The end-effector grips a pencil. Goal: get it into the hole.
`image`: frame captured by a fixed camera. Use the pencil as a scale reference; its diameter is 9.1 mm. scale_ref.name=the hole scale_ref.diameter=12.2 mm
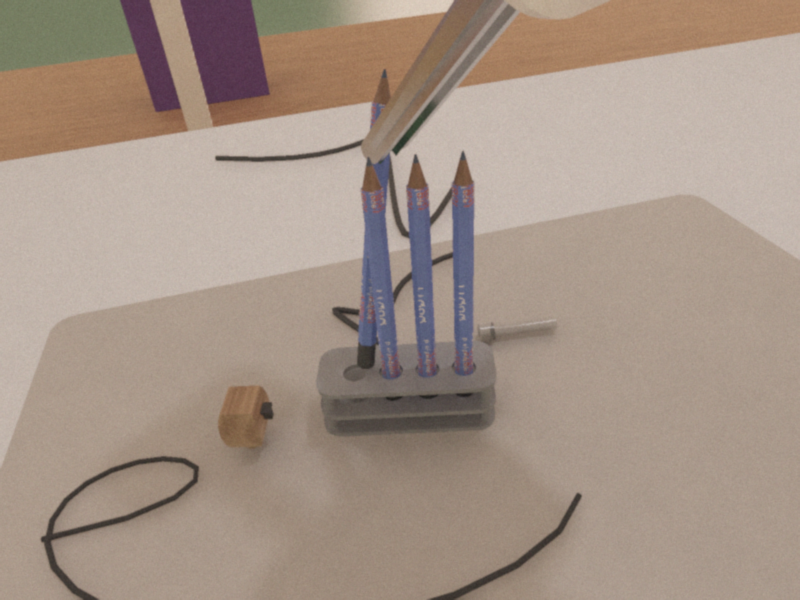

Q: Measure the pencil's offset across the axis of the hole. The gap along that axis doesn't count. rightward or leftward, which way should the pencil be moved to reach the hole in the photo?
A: leftward
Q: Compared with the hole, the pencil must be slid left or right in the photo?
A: Left
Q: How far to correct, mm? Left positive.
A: 5.9 mm
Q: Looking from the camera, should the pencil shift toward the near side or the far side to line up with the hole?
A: Near side
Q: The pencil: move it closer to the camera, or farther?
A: Closer
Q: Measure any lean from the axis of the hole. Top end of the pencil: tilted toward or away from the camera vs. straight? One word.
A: away
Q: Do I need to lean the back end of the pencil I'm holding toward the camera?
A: Yes.
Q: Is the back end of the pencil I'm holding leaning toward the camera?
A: No.
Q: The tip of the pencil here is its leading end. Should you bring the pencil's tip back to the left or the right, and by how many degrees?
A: The right, 10°
